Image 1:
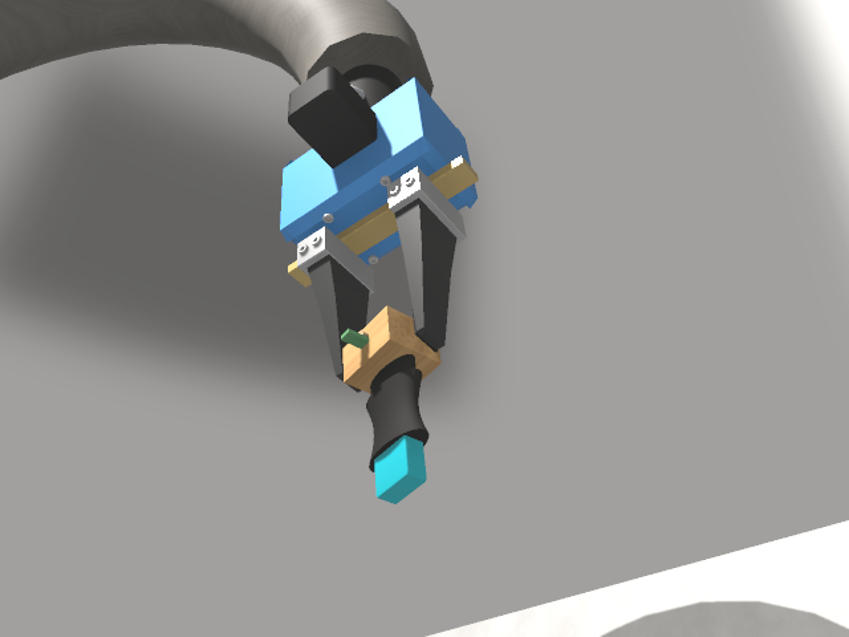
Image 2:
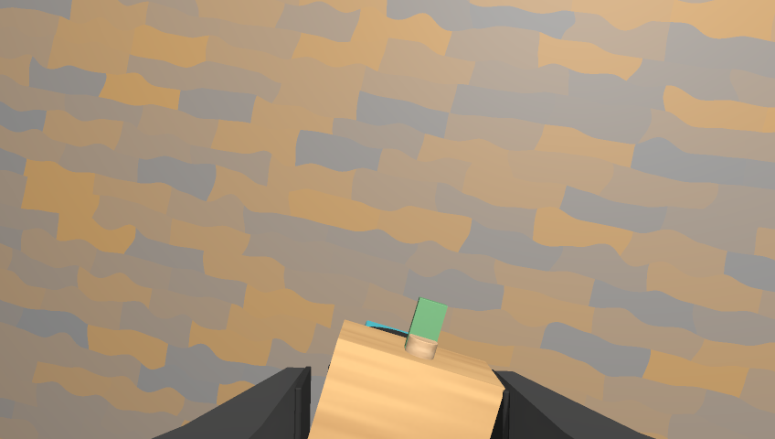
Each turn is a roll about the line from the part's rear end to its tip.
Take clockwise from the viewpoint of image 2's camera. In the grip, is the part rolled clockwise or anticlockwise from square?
Clockwise
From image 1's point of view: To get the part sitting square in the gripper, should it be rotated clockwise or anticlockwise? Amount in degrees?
16° clockwise
